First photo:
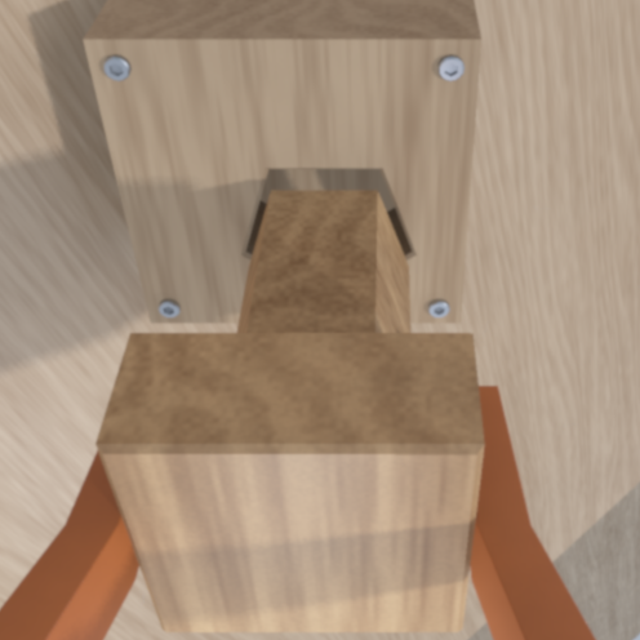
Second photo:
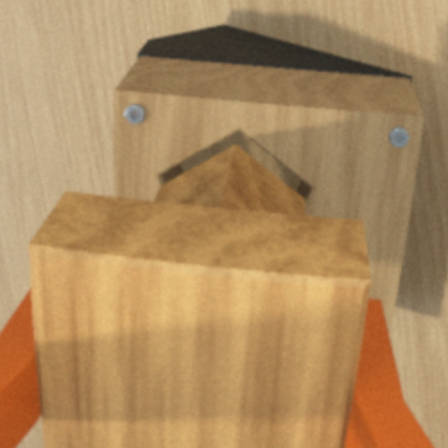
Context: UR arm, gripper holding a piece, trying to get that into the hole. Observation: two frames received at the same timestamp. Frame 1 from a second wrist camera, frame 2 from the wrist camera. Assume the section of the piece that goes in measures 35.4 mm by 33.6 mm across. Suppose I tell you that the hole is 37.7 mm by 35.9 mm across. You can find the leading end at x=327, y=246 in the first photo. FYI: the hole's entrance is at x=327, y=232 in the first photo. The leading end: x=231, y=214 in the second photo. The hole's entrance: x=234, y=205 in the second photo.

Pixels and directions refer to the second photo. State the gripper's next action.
It's lined up and straight, so guide it straight in.

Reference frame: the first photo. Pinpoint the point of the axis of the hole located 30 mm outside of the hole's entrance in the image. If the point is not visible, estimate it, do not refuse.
x=319, y=326

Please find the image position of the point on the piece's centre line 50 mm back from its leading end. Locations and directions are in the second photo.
x=206, y=327

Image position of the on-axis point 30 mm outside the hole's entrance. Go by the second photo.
x=221, y=266

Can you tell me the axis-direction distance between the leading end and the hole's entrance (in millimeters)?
5 mm

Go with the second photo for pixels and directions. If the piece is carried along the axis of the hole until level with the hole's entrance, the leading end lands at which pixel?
x=233, y=205

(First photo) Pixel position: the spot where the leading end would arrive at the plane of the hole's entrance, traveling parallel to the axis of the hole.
x=329, y=232
